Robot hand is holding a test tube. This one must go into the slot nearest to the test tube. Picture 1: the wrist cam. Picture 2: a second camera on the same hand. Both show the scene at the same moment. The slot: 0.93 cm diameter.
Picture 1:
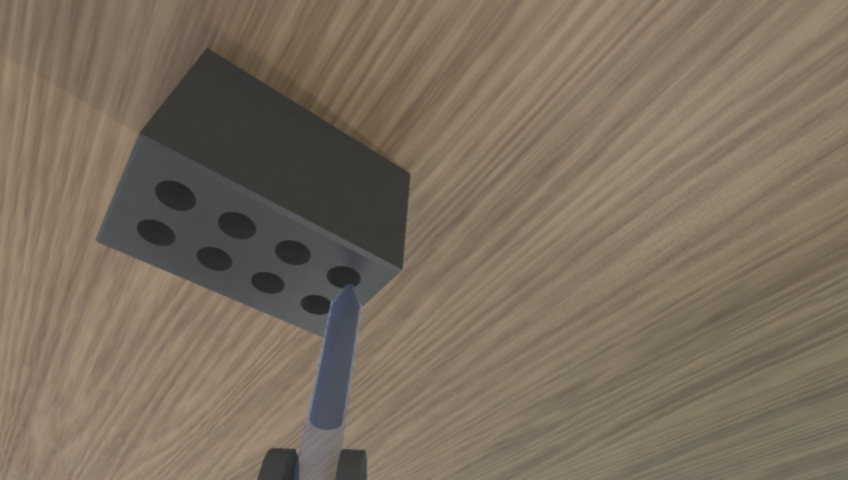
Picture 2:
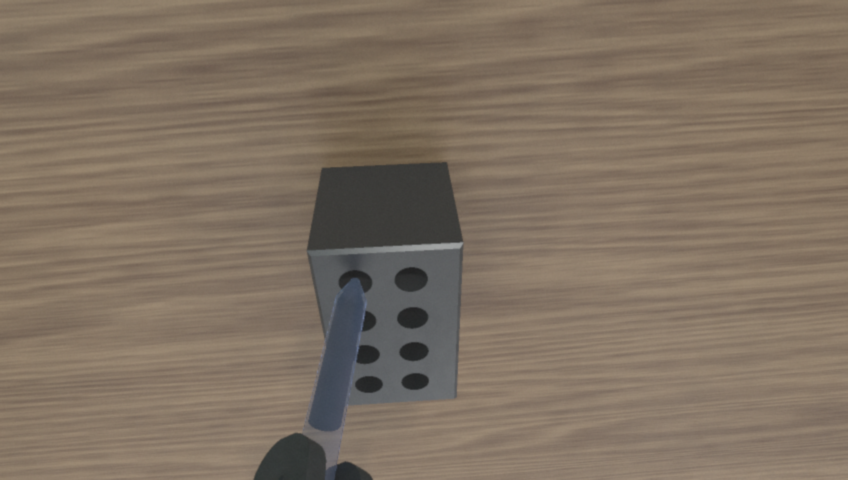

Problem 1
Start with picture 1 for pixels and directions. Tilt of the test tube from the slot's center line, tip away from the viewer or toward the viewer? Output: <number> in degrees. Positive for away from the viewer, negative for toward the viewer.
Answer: 8

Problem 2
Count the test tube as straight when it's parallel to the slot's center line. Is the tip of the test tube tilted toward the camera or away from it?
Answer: away

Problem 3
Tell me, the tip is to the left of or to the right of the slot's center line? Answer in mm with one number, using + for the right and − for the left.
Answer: 2.1

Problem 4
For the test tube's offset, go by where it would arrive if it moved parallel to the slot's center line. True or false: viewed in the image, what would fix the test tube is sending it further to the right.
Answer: False

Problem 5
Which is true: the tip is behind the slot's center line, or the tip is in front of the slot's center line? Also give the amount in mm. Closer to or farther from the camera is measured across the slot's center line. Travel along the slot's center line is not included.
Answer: behind, 1.3 mm

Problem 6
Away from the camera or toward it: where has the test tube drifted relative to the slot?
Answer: Away from it
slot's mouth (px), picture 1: [343, 277]
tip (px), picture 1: [349, 286]
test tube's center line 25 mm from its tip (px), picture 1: [336, 359]
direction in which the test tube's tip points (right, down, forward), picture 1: [0.00, -0.60, 0.80]
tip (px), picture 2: [355, 280]
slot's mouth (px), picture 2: [355, 282]
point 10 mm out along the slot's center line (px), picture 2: [353, 309]
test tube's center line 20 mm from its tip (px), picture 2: [342, 340]
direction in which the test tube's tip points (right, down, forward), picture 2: [0.05, -0.66, 0.75]
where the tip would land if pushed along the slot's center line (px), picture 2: [355, 276]
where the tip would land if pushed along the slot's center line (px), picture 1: [350, 281]
